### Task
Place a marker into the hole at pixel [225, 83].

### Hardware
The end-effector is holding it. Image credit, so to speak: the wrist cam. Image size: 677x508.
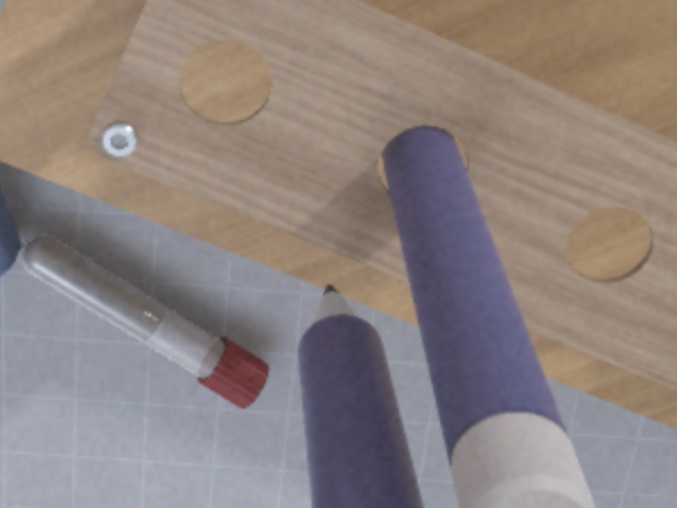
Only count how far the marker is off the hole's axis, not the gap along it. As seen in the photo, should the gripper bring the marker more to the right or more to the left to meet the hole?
It should bring it more to the left.
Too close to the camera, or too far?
Too far.
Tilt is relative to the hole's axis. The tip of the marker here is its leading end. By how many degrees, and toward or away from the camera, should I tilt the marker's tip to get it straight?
7 degrees, toward the camera.
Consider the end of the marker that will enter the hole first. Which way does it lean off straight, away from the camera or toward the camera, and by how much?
Away from the camera, 7°
